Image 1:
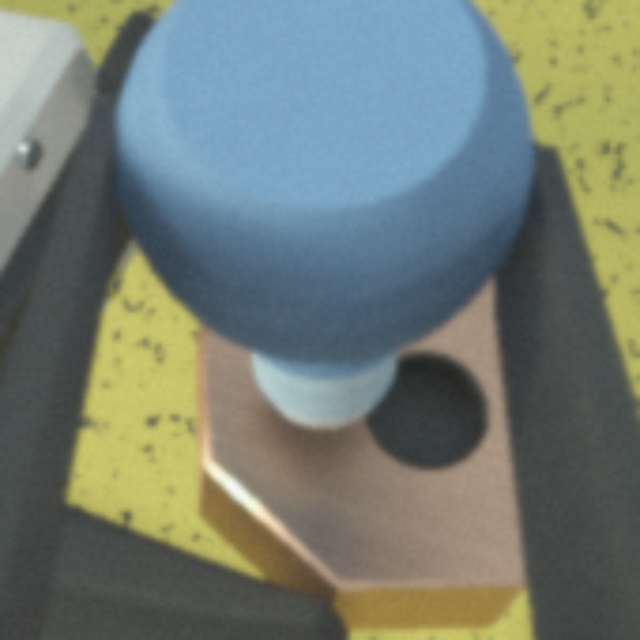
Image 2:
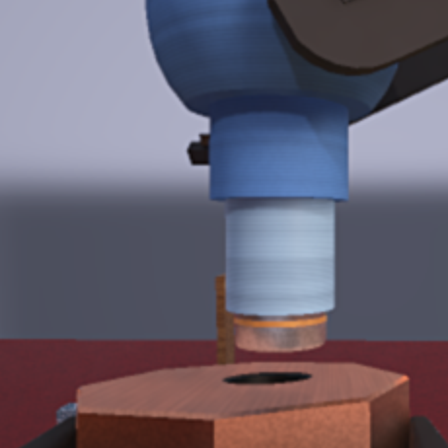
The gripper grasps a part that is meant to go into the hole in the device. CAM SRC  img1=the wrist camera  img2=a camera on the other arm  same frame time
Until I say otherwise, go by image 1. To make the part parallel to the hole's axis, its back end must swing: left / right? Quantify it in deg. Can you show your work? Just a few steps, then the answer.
Leading end at [324, 374]
50 mm back along its center line: [323, 175]
If it were straight, that would be at [373, 183]
The difference has a component of 49.9 px left
At about 9.72 px/mm, that's 49.9 / 9.72 = 5.1 mm
Its back end leans asin(5.1 / 50) = 6° that way, so its leading end points right
=> right, 6°

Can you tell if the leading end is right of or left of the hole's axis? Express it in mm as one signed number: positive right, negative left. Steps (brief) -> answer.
Leading end at [324, 374], hole at [426, 409]
Gap along the axis ≈ 7.7 mm
Pushed straight in, it lands at [318, 396]
Its miss has a component of 106.4 px left
Scale that way ≈ 7.64 px/mm
Offset = 106.4 / 7.64 = 13.9 mm
=> -13.9

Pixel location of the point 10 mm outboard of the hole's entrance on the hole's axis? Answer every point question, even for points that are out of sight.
[438, 379]

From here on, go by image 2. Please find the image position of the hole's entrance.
[268, 377]

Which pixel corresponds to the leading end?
[280, 343]

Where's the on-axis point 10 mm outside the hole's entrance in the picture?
[267, 324]

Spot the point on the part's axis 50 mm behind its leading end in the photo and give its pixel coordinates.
[279, 43]

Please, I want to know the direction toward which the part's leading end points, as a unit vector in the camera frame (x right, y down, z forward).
[0.00, 1.00, 0.03]

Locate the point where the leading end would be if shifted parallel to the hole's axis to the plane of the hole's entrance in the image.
[281, 389]
